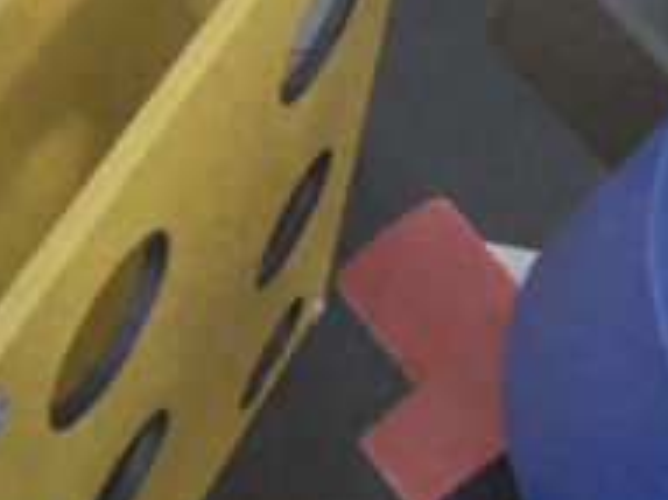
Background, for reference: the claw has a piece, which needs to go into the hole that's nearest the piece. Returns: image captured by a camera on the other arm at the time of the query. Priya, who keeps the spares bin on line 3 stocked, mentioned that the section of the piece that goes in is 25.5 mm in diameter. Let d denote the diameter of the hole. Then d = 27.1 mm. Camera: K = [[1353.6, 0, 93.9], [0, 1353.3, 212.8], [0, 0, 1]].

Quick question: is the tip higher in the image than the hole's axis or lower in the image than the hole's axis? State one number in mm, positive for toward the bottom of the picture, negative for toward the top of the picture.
-4.1
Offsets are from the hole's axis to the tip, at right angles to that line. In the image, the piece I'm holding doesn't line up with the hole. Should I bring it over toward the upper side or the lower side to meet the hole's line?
lower
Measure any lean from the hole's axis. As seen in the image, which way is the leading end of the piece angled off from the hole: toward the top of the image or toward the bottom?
top
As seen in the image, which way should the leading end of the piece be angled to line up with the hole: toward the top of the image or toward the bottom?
bottom
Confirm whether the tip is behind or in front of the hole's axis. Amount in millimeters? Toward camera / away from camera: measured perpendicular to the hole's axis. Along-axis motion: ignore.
Can't tell exactly from this view: somewhere between 2.0 mm in front and 13.0 mm behind. A closer look or another angle would help.
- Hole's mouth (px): (294, 219)
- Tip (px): (388, 240)
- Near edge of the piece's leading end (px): (379, 234)
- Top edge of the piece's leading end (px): (441, 198)
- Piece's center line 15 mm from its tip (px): (442, 305)
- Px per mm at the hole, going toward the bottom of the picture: 5.5
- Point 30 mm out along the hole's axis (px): (446, 295)
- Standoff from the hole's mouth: 16.1 mm
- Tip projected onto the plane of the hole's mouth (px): (310, 201)
